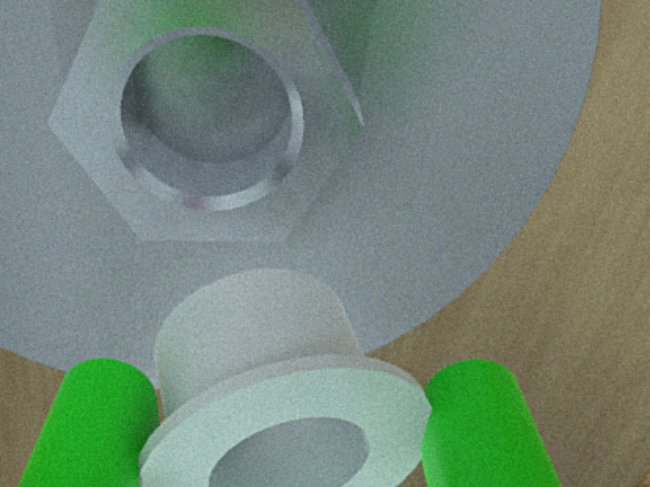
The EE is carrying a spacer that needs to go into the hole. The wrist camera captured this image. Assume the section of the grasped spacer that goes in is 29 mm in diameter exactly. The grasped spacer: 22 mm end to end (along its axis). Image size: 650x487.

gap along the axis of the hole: 39 mm
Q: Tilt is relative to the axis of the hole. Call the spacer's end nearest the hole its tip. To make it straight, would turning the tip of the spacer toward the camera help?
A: No
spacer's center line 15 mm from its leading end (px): [276, 422]
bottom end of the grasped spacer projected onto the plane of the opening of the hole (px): [259, 207]
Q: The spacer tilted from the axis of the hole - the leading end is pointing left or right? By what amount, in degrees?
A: 16° left
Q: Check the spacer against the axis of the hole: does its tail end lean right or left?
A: right
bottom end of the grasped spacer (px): [251, 341]
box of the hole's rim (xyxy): [118, 39, 291, 201]
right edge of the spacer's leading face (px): [342, 332]
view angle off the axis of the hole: 25°
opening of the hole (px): [205, 126]
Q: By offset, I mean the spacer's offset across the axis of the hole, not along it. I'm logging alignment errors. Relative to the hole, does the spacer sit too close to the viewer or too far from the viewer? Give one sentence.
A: It sits too far from the viewer.
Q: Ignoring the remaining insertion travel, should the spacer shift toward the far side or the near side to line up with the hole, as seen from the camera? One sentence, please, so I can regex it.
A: It should shift toward the near side.
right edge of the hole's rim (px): [291, 138]
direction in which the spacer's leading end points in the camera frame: [-0.25, -0.69, 0.68]
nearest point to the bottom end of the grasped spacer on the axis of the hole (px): [180, 247]
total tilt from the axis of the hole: 17°
